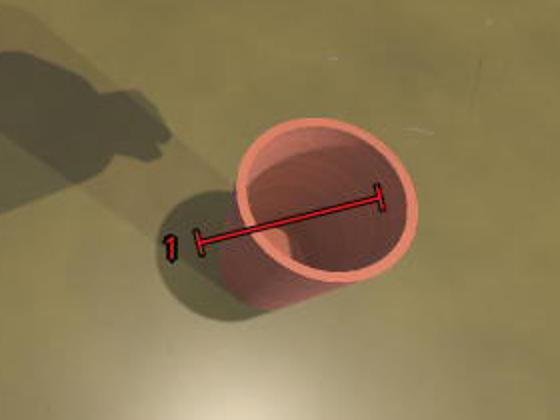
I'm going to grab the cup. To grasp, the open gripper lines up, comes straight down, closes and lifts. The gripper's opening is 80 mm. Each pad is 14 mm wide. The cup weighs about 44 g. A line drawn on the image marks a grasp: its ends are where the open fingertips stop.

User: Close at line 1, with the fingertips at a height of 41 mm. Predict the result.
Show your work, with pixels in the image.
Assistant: Open fingertips: [199, 242] and [379, 197]
Way in: clear.
The fingers overlap it by 39 mm from their tips.
Width at the pads: 61 mm
Once gripped, the pads press on it head-on.
Weight: about 44 g
Center of mass: [289, 236], 6 mm horizontally from the middle of where it's gripped
The pads can hold that.
Answer: It's held firmly, and lifts cleanly.
